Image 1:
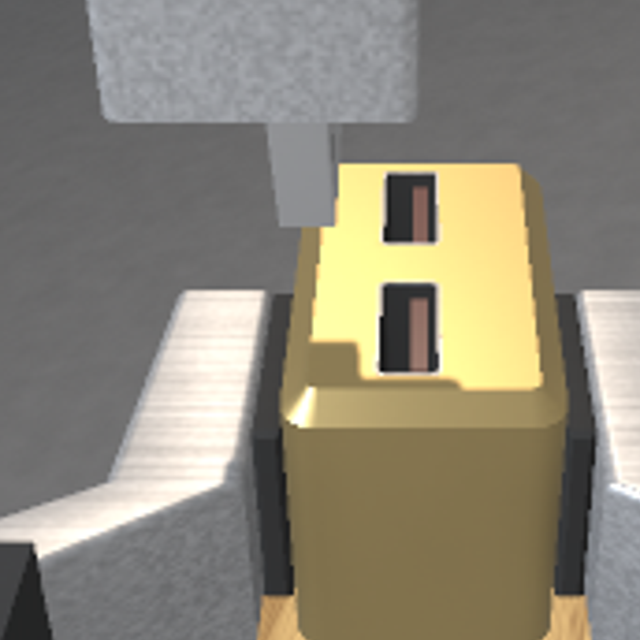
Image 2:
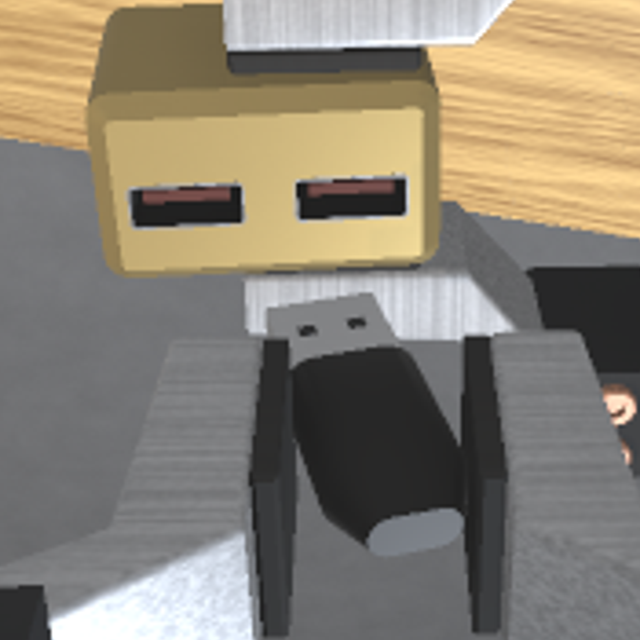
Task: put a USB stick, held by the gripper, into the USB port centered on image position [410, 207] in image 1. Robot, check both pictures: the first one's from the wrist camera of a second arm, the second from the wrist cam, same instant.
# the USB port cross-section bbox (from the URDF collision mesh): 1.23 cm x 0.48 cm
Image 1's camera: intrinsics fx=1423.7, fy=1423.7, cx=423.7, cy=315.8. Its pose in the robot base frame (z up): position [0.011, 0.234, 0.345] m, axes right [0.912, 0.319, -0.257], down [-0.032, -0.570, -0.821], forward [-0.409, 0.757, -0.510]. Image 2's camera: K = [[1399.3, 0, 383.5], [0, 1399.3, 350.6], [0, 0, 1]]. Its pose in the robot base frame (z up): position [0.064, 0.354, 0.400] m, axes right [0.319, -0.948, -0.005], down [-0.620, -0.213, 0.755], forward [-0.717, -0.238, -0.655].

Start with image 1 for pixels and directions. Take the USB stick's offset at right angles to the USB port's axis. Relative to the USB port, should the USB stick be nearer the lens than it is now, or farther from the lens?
Farther

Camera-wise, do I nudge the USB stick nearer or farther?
farther

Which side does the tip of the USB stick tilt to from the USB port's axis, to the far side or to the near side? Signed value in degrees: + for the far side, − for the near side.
11

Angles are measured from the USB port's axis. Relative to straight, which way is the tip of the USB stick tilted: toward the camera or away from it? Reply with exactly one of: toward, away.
away

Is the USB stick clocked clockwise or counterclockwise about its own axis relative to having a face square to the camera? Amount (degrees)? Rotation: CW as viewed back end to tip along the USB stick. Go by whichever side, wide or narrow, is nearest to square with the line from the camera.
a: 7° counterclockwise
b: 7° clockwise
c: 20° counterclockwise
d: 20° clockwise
b

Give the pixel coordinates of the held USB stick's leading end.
(311, 177)

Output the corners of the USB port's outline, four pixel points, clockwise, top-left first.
(386, 172), (435, 172), (436, 244), (383, 244)

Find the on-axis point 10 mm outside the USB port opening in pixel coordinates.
(409, 112)

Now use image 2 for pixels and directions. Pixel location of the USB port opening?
(186, 206)

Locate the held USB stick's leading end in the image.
(319, 315)

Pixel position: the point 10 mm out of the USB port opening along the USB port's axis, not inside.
(183, 250)

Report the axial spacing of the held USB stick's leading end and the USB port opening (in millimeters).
11.9 mm

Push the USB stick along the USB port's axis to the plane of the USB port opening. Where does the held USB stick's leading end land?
(315, 260)

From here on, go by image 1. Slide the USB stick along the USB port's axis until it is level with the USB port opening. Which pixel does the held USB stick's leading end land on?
(318, 295)
